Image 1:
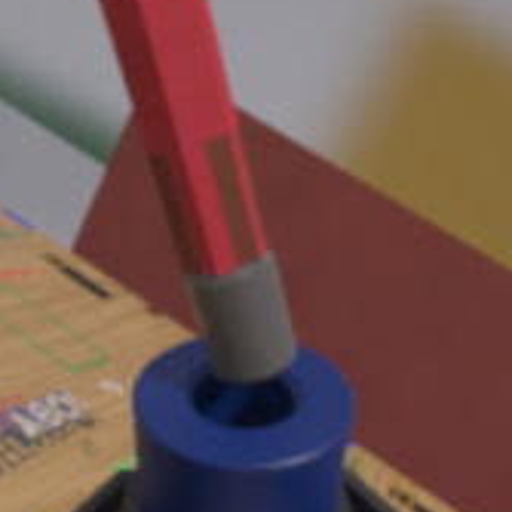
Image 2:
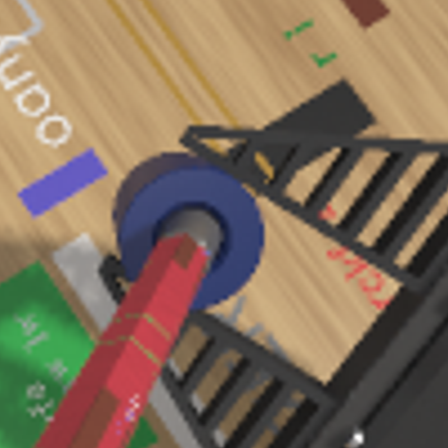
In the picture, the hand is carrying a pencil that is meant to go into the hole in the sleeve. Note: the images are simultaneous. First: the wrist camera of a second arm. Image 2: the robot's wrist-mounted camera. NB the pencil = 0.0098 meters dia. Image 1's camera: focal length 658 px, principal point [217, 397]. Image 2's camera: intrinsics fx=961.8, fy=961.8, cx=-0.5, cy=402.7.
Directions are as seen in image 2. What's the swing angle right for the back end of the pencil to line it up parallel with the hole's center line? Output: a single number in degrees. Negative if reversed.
15

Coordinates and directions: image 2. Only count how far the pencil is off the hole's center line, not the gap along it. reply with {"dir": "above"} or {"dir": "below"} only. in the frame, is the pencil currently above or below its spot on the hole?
{"dir": "above"}

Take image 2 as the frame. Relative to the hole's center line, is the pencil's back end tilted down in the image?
Yes

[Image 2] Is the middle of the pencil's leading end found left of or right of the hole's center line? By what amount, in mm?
Right, 0.1 mm
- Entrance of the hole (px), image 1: [243, 390]
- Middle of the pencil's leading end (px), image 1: [256, 366]
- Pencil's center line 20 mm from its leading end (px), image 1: [209, 197]
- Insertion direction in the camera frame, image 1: [-0.02, 0.80, 0.61]
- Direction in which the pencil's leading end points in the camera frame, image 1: [0.27, 0.84, 0.47]
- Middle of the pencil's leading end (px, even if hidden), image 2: [194, 234]
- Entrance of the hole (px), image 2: [191, 240]
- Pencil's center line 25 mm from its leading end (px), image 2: [166, 286]
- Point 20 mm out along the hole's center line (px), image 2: [204, 260]
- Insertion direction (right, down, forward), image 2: [0.08, -0.32, 0.94]
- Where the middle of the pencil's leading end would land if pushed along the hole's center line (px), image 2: [192, 231]
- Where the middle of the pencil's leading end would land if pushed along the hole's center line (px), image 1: [255, 386]

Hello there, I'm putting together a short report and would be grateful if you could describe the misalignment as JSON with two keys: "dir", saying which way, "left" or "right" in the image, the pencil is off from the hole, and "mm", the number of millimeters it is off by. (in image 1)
{"dir": "right", "mm": 1.4}

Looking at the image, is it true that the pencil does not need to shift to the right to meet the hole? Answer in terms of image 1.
Yes
